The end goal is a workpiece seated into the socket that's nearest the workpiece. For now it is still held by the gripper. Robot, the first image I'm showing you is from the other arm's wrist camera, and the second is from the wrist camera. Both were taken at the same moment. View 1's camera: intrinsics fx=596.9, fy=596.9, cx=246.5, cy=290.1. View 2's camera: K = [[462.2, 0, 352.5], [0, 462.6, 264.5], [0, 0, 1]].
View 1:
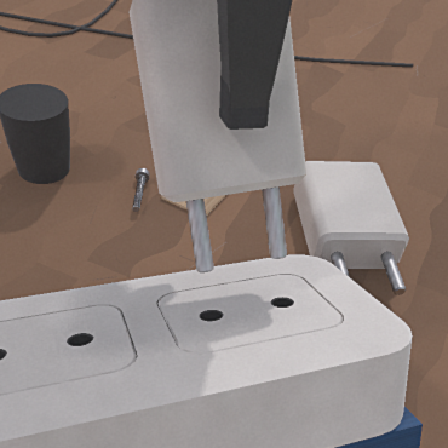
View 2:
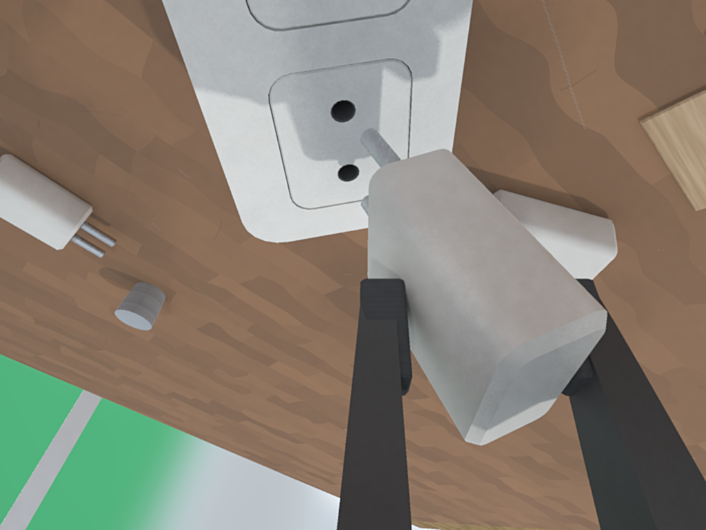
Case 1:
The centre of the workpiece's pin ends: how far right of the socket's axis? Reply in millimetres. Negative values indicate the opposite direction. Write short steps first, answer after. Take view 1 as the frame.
Tip at (242, 264), socket at (247, 308)
Gap along the axis ≈ 10.7 mm
Pushed straight in, it lands at (243, 302)
Its miss has a component of 3.4 px left
Scale that way ≈ 3.94 px/mm
Offset = 3.4 / 3.94 = 0.9 mm
Answer: -0.9

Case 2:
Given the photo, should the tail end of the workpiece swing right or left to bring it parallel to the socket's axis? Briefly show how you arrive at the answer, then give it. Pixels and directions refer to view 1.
Tip at (242, 264)
50 mm back along its center line: (213, 51)
If it were straight, that would be at (236, 47)
The difference has a component of 24.2 px left
At about 4.54 px/mm, that's 24.2 / 4.54 = 5.3 mm
Its tail end leans asin(5.3 / 50) = 6° that way, so its tip points right
Answer: right

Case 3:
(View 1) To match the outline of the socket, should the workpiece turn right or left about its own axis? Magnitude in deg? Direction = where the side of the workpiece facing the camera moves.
right, 3°

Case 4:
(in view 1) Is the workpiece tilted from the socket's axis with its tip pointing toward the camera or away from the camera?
toward

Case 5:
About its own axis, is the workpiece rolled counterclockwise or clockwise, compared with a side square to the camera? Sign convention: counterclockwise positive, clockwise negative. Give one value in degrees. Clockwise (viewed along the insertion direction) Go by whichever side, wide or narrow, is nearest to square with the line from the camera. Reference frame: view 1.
14

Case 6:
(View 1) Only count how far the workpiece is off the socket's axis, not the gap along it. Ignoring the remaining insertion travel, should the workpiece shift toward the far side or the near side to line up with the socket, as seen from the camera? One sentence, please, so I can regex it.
It should shift toward the near side.

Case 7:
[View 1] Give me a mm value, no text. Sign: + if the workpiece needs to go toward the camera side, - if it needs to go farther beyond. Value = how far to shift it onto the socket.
3.4

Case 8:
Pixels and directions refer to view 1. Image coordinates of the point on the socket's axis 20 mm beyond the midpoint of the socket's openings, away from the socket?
(245, 233)

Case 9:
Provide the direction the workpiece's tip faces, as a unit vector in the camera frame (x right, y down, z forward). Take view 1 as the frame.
[0.13, 0.96, 0.24]

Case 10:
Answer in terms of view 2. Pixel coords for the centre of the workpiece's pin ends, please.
(367, 170)

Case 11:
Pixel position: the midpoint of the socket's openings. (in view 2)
(346, 144)

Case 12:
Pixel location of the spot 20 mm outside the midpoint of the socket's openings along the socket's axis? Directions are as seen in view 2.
(361, 198)

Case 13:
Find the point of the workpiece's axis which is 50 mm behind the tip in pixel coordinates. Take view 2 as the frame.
(488, 331)

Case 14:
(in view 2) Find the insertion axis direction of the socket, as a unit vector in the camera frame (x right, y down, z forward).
[-0.18, -0.77, 0.61]

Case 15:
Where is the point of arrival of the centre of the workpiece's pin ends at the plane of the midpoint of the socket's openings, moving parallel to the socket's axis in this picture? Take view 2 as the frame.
(359, 142)

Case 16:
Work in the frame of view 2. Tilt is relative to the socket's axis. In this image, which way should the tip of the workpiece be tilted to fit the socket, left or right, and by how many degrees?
Right, 14 degrees

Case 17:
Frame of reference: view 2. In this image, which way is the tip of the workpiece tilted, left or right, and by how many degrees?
Left, 14 degrees
